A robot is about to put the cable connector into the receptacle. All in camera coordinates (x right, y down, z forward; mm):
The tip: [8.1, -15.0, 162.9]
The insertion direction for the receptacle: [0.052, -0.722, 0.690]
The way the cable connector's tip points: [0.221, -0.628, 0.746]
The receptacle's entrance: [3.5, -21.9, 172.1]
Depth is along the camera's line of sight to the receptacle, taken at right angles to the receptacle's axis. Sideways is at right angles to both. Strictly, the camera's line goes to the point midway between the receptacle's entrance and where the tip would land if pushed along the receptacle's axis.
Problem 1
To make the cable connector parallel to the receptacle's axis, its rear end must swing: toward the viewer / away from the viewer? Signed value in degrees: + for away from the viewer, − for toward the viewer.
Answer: +6.1

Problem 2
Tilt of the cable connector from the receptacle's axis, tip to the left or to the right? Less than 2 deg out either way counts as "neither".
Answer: Right

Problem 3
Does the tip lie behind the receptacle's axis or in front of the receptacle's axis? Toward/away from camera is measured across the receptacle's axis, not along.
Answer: In front

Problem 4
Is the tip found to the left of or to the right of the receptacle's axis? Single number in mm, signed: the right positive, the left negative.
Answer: +5.2
